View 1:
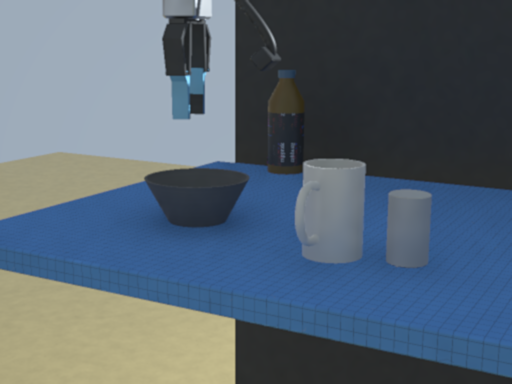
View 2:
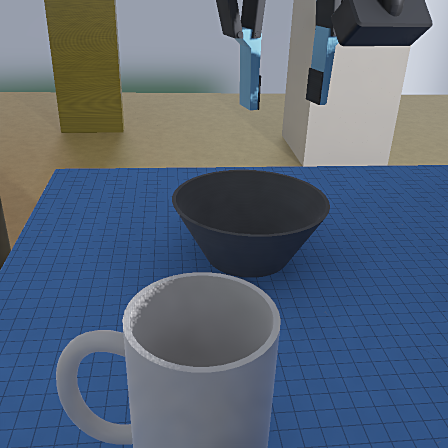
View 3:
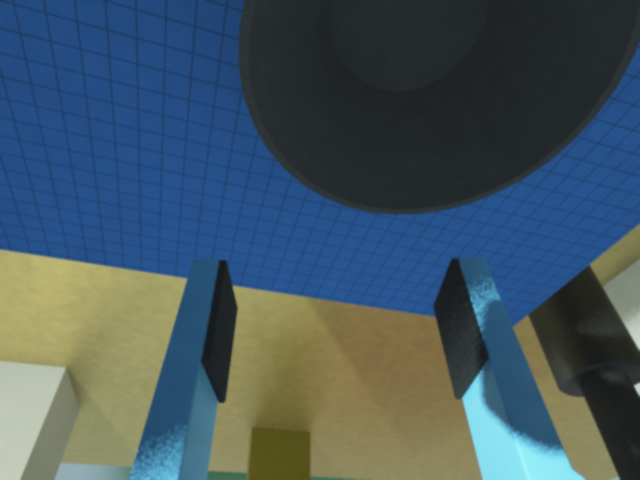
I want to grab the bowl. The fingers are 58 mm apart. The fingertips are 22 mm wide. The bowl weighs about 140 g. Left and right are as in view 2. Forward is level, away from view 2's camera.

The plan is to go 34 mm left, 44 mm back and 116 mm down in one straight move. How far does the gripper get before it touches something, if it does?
About 121 mm
